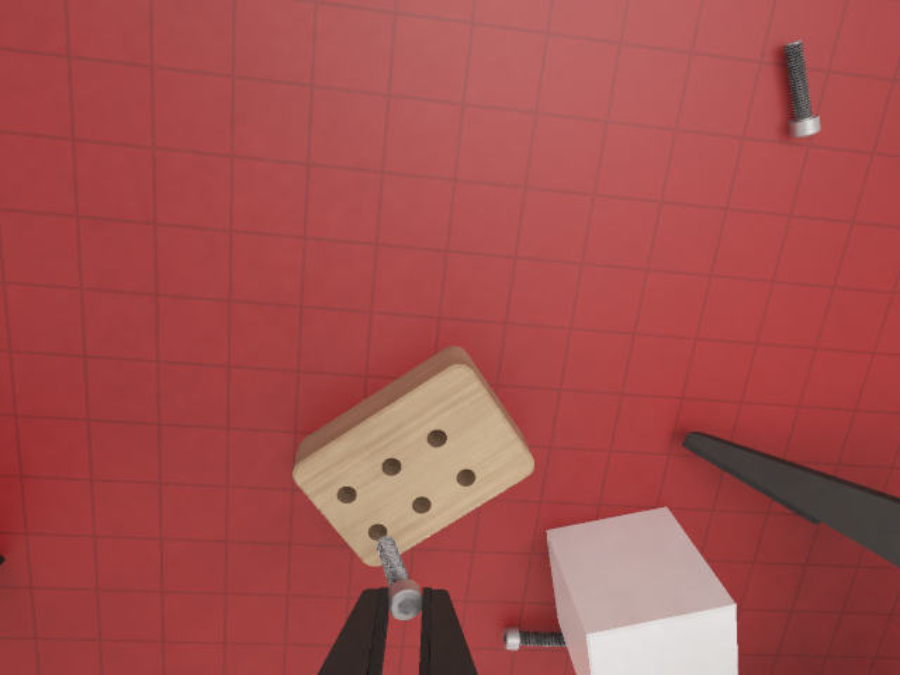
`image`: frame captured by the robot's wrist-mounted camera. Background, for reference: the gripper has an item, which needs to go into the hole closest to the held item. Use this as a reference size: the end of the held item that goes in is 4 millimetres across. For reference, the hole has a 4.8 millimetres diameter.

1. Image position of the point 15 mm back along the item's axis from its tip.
(400, 588)
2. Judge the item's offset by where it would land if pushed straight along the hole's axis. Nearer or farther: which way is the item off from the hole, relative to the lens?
Farther
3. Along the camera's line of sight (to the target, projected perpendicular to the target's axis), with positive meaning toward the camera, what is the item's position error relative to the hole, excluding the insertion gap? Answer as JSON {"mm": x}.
{"mm": -2.8}
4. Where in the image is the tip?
(385, 544)
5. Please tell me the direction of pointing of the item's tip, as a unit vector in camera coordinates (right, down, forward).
[-0.27, -0.26, 0.93]
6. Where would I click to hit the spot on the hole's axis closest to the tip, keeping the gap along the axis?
(393, 531)
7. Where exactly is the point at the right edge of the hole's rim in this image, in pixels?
(401, 466)
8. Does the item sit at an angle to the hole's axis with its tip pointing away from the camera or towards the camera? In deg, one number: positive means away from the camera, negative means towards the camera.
3
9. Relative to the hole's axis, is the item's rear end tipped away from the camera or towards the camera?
Towards
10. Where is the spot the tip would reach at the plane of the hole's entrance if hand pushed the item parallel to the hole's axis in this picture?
(385, 477)
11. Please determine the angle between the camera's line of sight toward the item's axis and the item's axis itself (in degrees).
33
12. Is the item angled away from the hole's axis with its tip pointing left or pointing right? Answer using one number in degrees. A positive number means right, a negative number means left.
-10
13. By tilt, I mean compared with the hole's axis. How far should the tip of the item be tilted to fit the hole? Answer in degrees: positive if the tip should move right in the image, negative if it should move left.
+10°
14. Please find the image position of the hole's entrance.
(391, 467)
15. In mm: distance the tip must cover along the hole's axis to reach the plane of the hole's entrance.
26.3 mm
